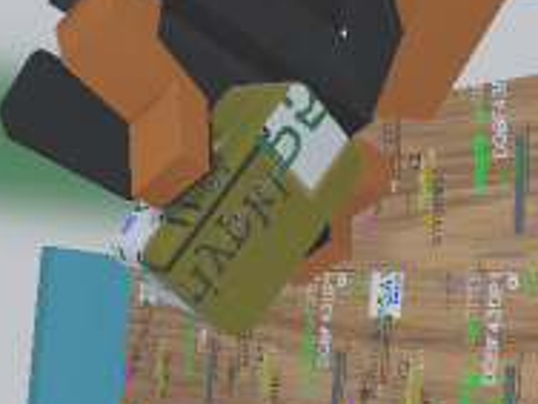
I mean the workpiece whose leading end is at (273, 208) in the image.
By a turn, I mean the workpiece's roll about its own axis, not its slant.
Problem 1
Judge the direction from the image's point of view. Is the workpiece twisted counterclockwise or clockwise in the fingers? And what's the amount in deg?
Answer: clockwise, 15 degrees
